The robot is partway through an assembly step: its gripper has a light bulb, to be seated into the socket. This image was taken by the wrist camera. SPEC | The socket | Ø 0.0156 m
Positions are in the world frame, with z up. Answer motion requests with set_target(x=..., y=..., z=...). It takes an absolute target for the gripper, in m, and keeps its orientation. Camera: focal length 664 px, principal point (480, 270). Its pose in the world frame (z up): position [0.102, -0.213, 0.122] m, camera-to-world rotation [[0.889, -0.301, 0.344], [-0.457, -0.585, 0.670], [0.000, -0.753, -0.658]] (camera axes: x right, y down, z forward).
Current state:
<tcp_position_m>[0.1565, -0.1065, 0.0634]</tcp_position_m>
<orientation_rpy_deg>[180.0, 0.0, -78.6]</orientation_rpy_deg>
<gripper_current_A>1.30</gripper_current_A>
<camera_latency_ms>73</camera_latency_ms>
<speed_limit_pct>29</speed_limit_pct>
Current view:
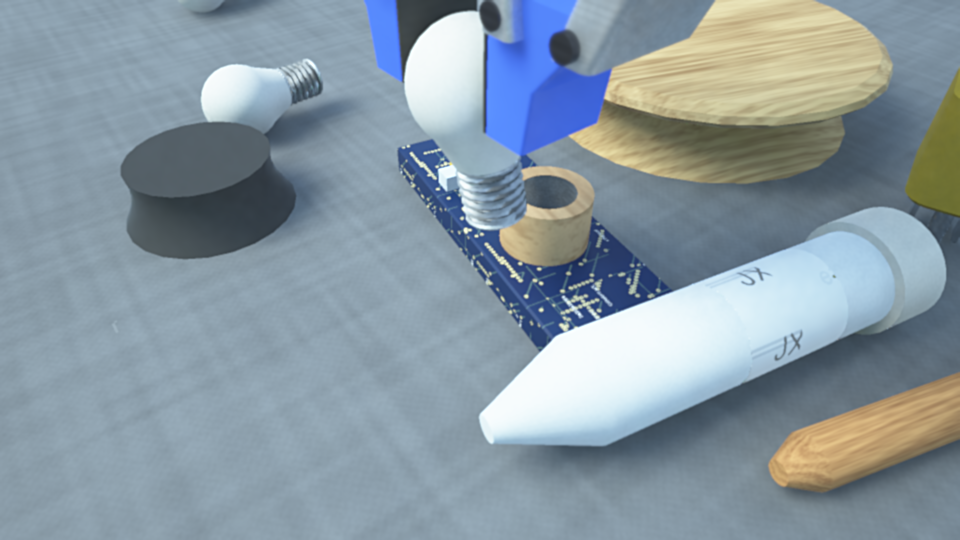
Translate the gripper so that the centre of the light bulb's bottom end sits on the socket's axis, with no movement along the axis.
set_target(x=0.1802, y=-0.0904, z=0.0634)
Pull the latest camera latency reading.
73 ms
